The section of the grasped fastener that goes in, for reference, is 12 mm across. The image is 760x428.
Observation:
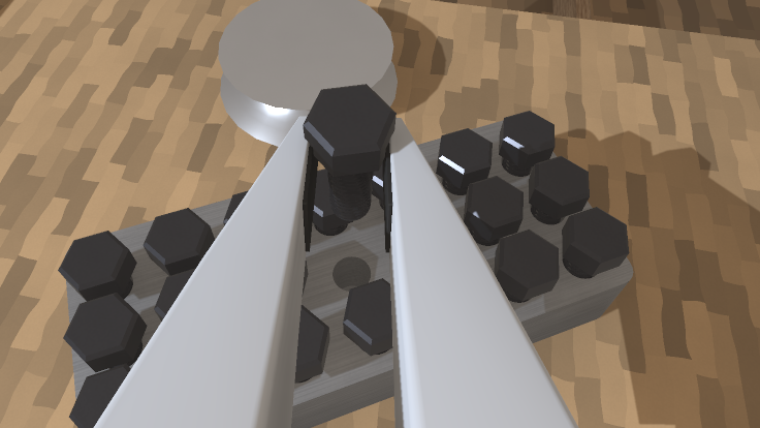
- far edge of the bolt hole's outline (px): [351, 256]
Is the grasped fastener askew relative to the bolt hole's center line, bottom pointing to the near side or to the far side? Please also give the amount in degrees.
6 degrees to the far side
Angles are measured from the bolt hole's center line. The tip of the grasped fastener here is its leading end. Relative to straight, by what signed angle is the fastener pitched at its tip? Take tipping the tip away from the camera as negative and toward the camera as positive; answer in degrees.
-6°
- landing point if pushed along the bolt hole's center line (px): [351, 273]
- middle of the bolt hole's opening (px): [351, 273]
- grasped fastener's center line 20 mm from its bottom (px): [350, 168]
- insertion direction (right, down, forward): [-0.01, 0.60, 0.80]
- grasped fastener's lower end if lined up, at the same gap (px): [351, 203]
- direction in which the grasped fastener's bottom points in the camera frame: [-0.02, 0.51, 0.86]
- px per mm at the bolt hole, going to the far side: 2.6
